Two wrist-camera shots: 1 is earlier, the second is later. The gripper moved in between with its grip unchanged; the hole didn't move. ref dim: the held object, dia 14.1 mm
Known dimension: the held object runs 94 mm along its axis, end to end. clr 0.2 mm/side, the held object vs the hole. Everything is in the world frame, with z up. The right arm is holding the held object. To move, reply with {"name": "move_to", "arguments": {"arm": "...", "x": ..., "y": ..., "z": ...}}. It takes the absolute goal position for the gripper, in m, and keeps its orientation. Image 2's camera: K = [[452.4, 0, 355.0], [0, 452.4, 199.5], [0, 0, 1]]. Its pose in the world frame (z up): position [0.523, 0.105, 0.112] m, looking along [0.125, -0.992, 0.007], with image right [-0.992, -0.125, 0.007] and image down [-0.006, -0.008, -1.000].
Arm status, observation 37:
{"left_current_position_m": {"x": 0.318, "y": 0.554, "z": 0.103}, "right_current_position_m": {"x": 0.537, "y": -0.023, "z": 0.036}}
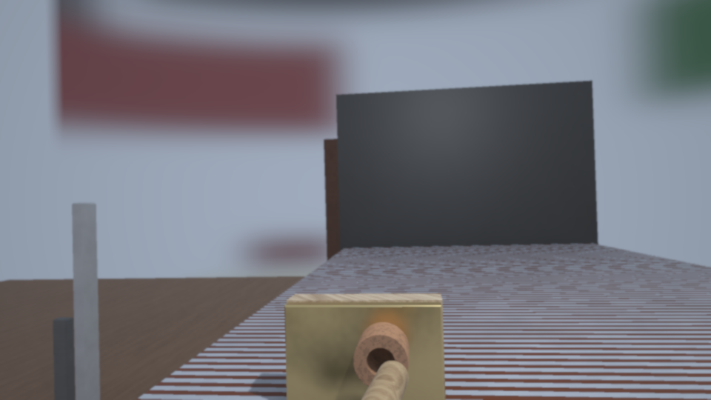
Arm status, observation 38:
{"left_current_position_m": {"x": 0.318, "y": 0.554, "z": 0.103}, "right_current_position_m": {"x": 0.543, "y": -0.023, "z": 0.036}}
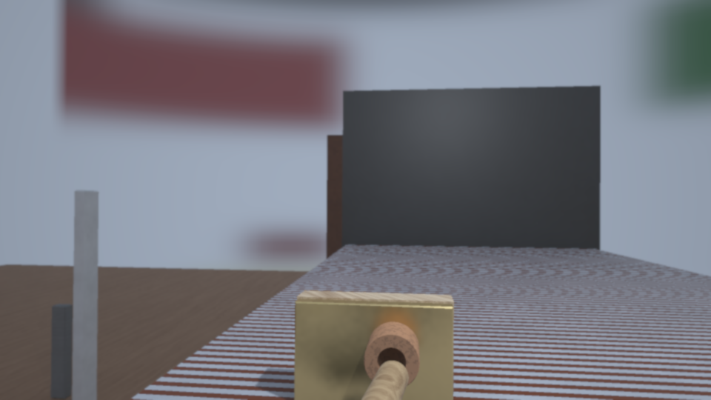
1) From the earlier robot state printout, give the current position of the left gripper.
{"x": 0.318, "y": 0.554, "z": 0.103}
